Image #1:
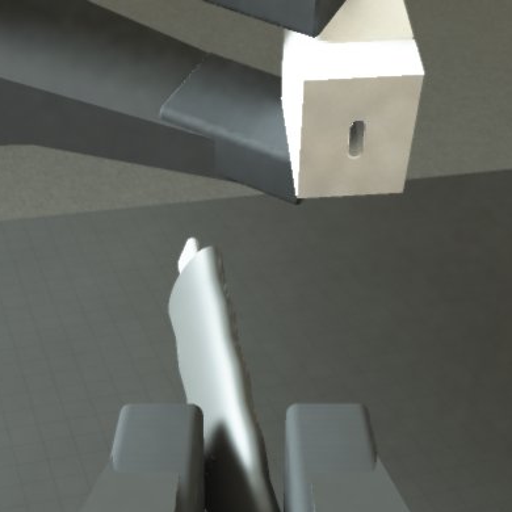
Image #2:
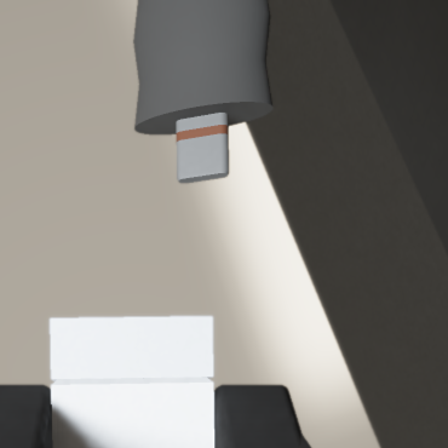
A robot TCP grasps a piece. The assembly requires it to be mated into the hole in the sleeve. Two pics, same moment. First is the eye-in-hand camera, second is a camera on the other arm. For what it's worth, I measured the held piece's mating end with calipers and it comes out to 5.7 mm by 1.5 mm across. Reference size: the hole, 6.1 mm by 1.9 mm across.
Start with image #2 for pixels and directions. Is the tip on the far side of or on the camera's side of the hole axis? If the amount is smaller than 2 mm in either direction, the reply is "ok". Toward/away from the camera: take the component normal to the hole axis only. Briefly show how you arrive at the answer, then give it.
Image #2: tip at (203, 178), hole at (129, 325)
Image #1: tip at (187, 252), hole at (356, 140)
Let g be the gap along the axis, d the offset away from image #2's camera, and s the offset to the right in image #2
s ≈ 8.9 mm
In image #2 it looks 15.3 mm out along the axis: 0.99 g - 0.12 d = 15.3
In image #1 it looks -25.8 mm across the axis (right is positive): 0.95 d - 0.32 s = -25.8
Solving: g = 12.5 mm, d = -24.2 mm
Answer: camera's side
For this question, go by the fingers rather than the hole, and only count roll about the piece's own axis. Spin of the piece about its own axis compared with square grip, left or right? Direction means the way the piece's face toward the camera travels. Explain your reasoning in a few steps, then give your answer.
Across its tip, its midline runs from (177, 182) to (229, 174)
Square in the fingers, that would run from (176, 178) to (229, 178)
So it's rolled about 22° left
Answer: left
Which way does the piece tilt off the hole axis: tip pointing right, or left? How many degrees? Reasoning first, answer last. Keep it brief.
Tip at (203, 178)
10 mm back along its center line: (201, 87)
If it were straight, that would be at (201, 83)
The difference has a component of 0.1 px right
At about 9.43 px/mm, that's 0.1 / 9.43 = 0.0 mm
Its rear end leans asin(0.0 / 10) = 0° that way
Answer: 0°
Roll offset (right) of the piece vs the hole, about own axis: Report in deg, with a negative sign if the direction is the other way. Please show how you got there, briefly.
Across its tip, its midline runs from (177, 182) to (229, 174)
Matched to the hole, that would run from (176, 178) to (229, 178)
So it's rolled about 22° left
Answer: -22
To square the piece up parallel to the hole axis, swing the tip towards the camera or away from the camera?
away
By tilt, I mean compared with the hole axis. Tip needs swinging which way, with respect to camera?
Away from the camera.
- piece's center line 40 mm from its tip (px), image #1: (237, 495)
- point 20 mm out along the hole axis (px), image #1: (377, 241)
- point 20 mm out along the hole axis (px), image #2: (127, 175)
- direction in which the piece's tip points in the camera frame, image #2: [0.01, 1.00, -0.10]
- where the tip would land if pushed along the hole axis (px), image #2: (205, 296)
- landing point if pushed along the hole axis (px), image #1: (184, 190)
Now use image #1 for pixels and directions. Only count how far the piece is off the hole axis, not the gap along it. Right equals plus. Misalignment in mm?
-25.4 mm
